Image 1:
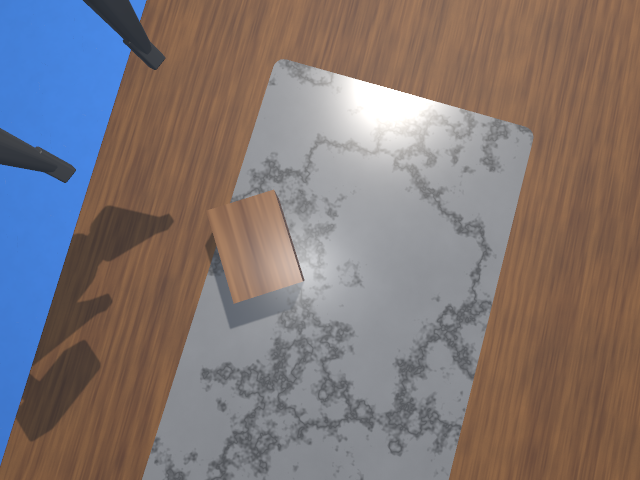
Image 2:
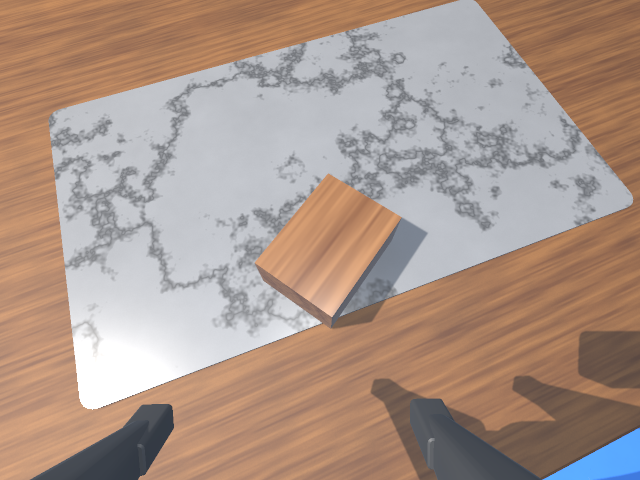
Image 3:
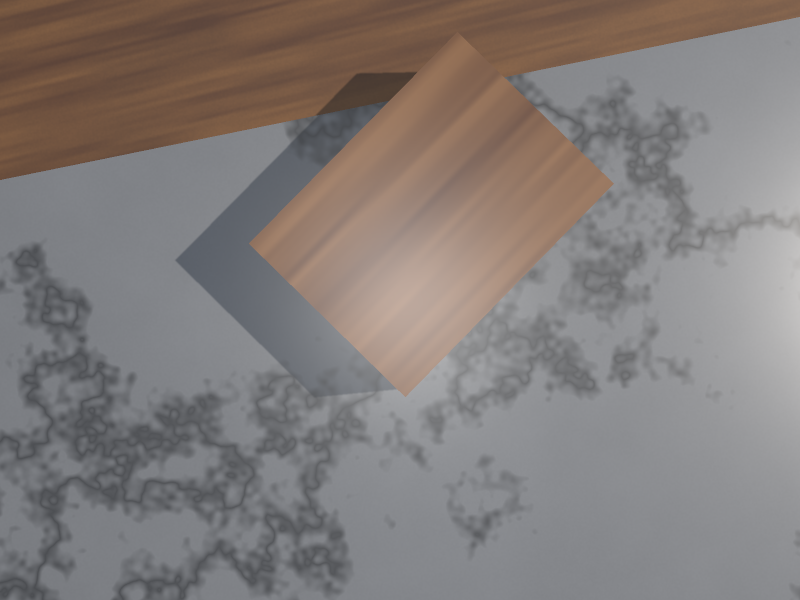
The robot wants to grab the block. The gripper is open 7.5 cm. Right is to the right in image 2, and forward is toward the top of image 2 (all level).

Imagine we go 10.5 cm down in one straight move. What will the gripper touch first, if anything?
Nothing
